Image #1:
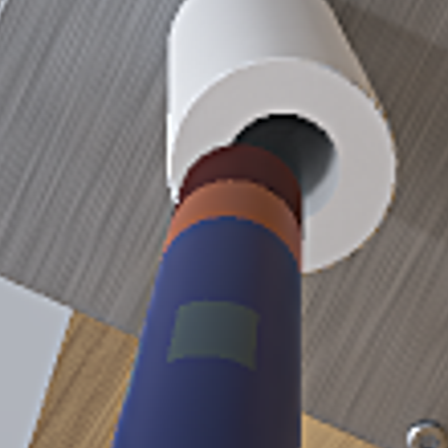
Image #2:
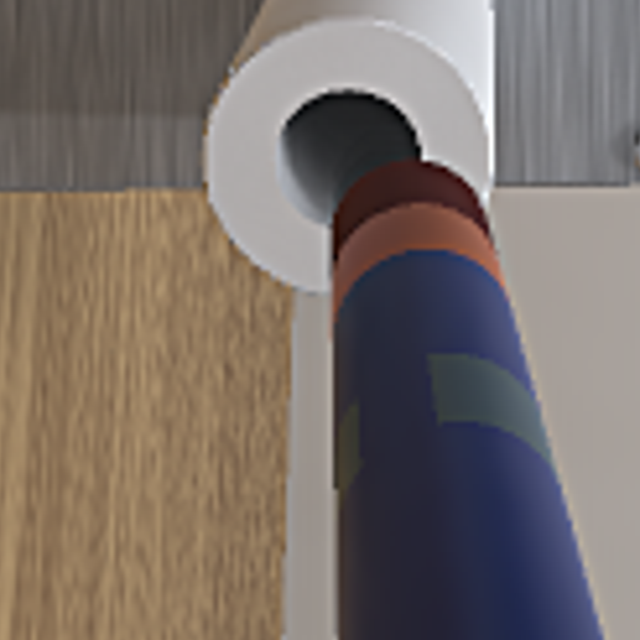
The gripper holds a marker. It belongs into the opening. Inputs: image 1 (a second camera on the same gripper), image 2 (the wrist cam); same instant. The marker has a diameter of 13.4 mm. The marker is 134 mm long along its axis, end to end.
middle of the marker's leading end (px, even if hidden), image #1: (240, 201)
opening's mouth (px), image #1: (282, 168)
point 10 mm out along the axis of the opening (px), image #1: (288, 196)
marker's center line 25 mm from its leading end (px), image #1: (228, 288)
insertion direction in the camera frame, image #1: [0.09, -0.16, 0.98]
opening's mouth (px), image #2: (348, 160)
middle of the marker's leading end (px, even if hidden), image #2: (409, 232)
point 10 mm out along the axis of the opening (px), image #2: (340, 194)
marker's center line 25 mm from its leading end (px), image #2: (424, 340)
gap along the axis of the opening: 20.0 mm
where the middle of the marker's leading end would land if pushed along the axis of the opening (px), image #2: (417, 160)
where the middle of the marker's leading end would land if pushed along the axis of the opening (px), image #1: (233, 145)

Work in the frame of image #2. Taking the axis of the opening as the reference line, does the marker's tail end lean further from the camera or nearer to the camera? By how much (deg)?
nearer, 2°

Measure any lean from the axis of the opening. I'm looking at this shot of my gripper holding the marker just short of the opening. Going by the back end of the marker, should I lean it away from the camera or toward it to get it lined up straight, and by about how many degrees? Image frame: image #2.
Away from the camera, 2°

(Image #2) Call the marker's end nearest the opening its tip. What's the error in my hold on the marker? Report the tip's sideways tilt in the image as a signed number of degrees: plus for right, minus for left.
-5°

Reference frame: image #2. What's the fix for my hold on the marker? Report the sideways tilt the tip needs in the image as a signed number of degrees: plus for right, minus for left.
5°
